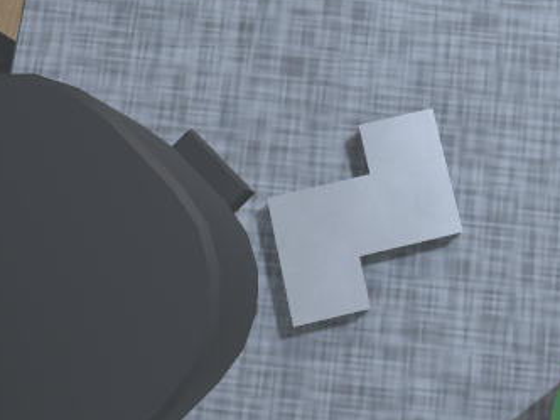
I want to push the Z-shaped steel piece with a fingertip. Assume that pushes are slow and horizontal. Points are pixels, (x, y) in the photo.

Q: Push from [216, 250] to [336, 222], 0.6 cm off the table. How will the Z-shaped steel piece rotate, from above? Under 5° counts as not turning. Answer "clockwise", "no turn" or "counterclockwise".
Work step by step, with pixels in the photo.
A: In the photo, it goes mostly right.
The center of mass is at [365, 215].
The push's line passes through the center of mass.
Pushing right, through the center of mass, slides it with almost no turn.
Answer: no turn
